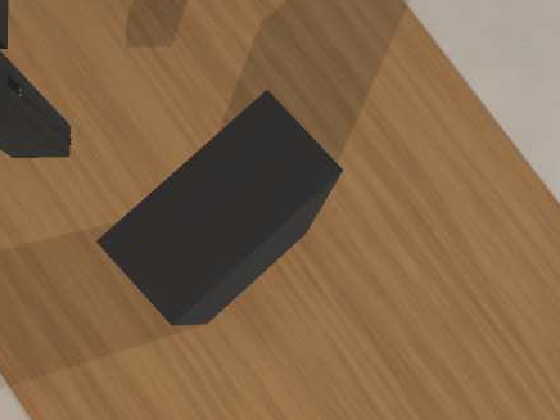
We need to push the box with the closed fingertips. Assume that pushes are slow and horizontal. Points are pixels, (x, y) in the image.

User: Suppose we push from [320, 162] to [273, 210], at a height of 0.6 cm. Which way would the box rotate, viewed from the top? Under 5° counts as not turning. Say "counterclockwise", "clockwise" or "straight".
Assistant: straight
